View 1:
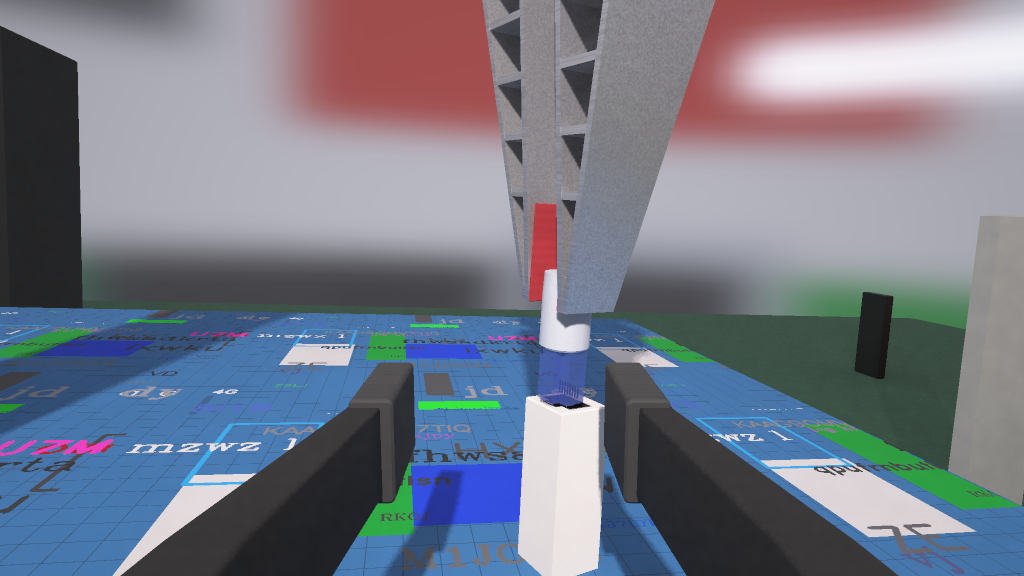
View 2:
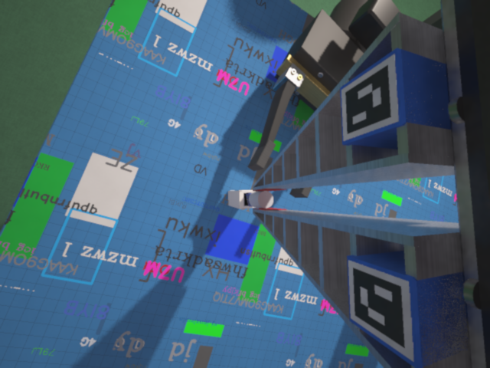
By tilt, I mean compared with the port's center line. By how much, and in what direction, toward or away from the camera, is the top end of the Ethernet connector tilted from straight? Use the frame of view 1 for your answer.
2.4° toward the camera
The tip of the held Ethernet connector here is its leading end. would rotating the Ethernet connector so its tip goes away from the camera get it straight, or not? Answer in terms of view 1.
no
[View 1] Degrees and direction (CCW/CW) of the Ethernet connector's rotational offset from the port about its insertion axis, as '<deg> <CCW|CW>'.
8.8 CCW
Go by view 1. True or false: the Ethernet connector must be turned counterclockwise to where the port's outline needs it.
False
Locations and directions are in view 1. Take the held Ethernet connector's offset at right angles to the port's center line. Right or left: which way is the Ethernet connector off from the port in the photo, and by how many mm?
Left, 1.9 mm
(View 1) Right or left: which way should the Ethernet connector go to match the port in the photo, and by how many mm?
Right, 1.9 mm
